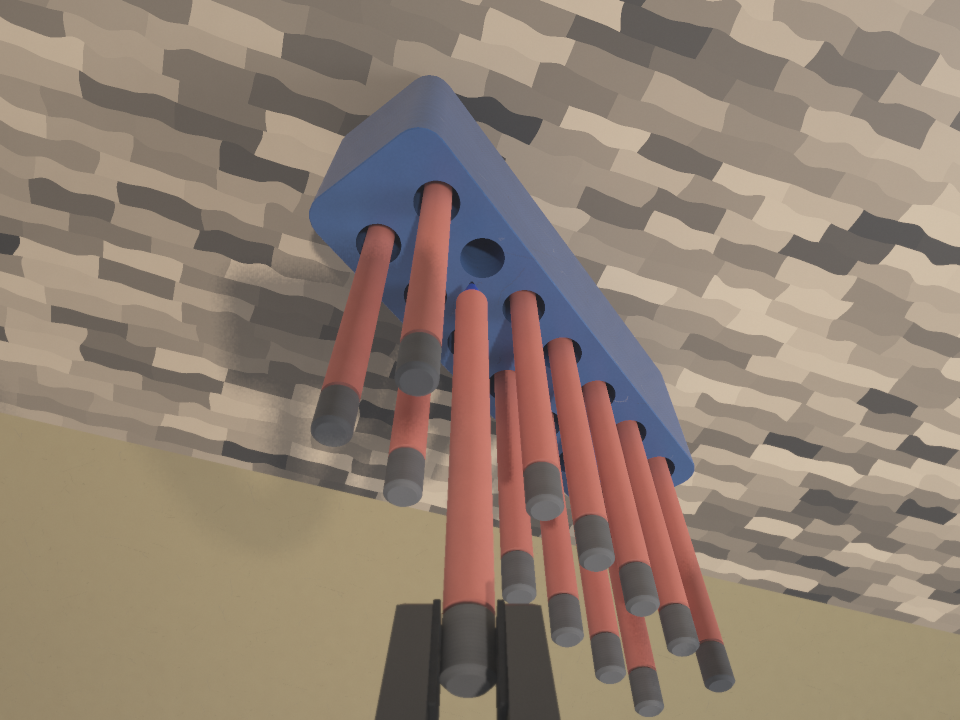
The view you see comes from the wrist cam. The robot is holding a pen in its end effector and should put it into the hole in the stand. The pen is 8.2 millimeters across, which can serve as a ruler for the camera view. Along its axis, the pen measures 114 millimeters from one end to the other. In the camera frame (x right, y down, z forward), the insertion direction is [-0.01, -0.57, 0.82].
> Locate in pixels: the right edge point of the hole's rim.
(504, 258)
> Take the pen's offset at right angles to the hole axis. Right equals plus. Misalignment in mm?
-3.0 mm
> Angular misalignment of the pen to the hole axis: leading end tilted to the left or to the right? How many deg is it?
0.0 degrees
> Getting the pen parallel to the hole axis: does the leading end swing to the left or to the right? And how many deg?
0.0 degrees
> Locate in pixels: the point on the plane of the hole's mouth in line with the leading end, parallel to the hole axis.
(472, 258)
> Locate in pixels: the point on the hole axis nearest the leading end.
(482, 282)
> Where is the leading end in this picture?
(471, 282)
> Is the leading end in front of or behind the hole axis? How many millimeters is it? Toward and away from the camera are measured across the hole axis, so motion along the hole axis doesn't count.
behind, 0.1 mm
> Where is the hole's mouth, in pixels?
(482, 258)
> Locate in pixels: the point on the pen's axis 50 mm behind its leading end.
(470, 397)
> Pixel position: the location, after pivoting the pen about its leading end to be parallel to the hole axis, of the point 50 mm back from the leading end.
(470, 397)
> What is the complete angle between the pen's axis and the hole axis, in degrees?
0.0 degrees
